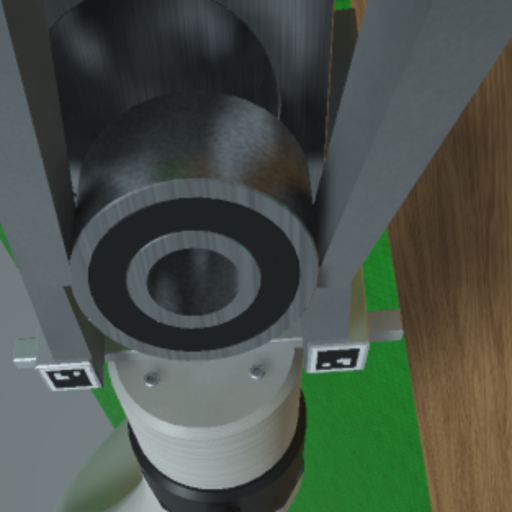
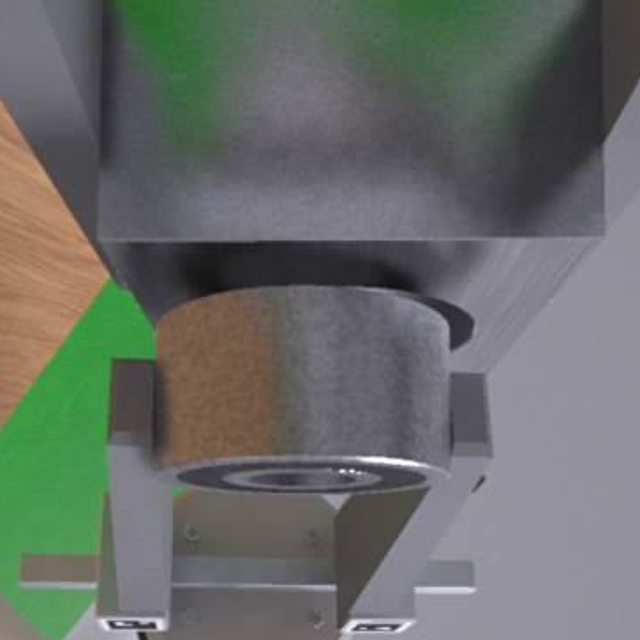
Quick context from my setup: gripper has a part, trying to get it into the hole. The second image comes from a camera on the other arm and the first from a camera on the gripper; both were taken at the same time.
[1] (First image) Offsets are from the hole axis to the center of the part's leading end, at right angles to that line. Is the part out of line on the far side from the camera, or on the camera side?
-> On the far side from the camera, 13.5 mm.
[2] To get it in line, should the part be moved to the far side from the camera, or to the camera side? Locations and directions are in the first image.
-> To the camera side, 13.5 mm.
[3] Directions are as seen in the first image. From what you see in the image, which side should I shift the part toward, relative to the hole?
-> The left
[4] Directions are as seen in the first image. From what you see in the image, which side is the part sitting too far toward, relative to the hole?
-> The right
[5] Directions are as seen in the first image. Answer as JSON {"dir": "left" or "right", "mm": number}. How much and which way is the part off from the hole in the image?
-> {"dir": "right", "mm": 8.1}
